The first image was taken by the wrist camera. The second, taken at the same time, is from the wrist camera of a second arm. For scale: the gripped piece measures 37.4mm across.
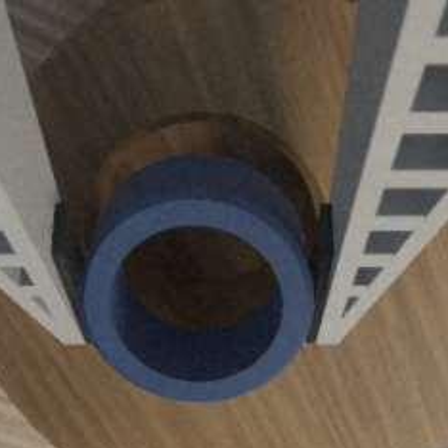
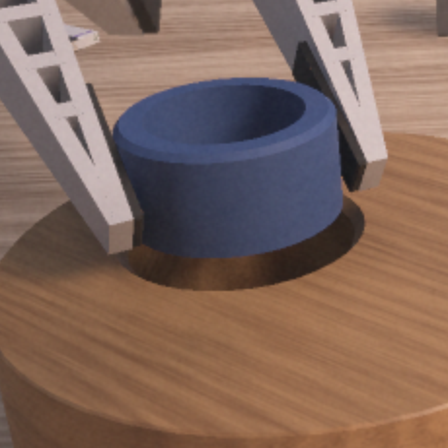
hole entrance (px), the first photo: [206, 240]
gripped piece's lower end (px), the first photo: [200, 261]
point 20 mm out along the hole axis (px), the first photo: [202, 290]
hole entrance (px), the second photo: [241, 230]
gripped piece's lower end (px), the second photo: [236, 208]
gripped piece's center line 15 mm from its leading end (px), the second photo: [226, 128]
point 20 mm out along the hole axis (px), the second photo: [228, 126]
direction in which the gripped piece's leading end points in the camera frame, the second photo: [0.04, 0.90, 0.44]
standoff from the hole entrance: 5.3 mm
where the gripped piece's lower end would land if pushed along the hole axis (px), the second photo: [239, 234]
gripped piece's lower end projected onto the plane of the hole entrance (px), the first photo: [201, 249]
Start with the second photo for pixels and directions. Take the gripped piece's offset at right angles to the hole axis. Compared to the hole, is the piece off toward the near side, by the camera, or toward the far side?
Toward the near side, 1.9 mm.
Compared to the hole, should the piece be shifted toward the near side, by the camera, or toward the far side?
Toward the far side, 1.9 mm.
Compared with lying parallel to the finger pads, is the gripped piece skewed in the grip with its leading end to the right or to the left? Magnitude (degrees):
0°
